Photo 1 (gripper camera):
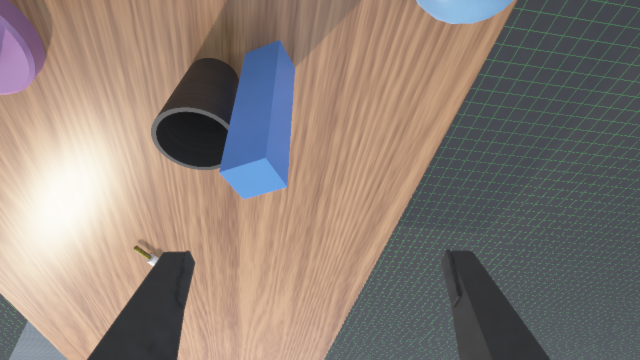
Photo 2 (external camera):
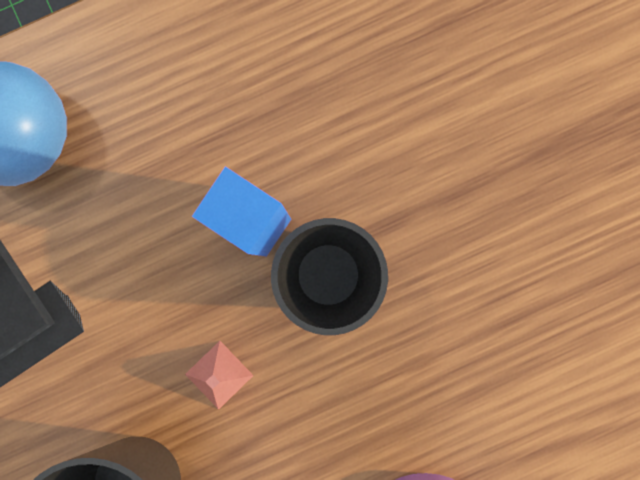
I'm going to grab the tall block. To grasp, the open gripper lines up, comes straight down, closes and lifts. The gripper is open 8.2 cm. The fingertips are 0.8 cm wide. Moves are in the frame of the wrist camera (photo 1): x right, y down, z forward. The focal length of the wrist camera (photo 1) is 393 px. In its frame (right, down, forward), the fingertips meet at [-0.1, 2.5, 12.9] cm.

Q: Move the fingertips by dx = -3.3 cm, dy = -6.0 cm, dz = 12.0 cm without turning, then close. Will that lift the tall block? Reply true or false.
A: true
